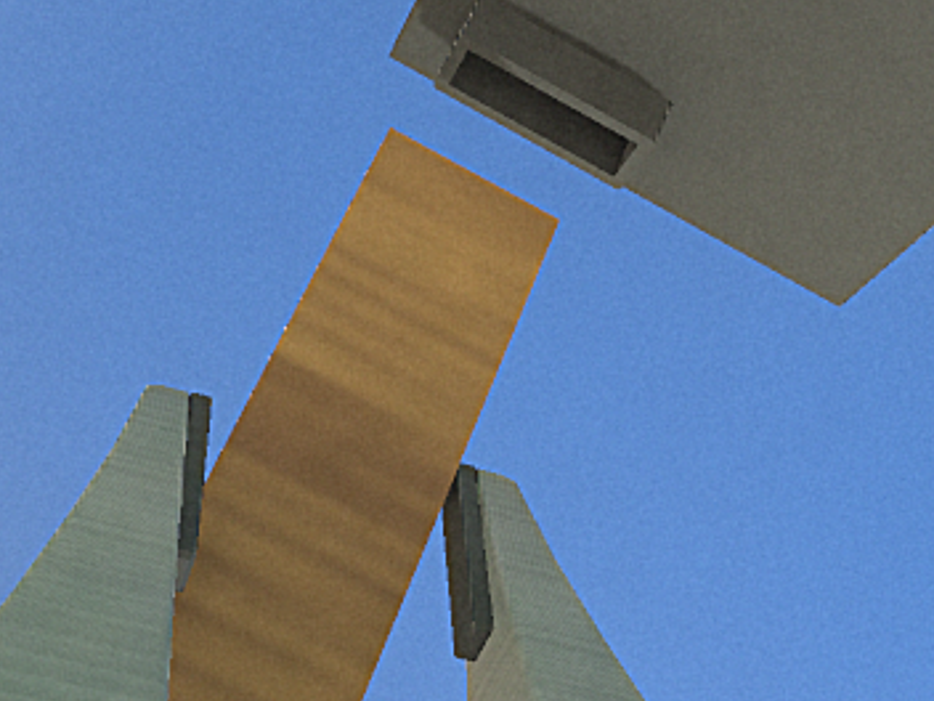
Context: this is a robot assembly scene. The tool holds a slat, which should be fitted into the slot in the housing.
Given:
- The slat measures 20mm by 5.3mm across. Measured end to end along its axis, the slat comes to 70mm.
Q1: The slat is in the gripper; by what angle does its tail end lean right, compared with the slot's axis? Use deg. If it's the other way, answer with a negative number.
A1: 1

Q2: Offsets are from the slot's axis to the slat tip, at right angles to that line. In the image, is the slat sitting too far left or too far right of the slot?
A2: Left

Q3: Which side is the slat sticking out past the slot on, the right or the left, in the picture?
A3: left

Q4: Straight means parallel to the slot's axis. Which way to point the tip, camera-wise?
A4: Toward the camera.

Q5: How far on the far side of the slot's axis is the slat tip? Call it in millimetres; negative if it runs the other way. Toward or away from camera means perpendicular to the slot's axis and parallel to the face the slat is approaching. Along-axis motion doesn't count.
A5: 2.0

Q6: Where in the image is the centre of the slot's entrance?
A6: (542,114)

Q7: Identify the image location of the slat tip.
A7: (466,187)

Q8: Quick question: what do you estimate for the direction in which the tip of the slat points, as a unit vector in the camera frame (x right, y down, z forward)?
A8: [0.36, -0.77, 0.53]

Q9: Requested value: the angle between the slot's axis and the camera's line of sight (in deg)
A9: 46

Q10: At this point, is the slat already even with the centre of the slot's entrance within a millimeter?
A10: no

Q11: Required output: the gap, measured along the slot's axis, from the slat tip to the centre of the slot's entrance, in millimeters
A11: 11.9

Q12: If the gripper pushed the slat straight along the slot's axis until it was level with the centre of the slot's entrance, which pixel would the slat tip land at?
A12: (503,110)

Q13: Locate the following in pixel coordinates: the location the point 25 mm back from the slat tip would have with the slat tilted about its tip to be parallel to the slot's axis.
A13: (378,368)

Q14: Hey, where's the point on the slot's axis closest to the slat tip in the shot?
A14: (505,192)
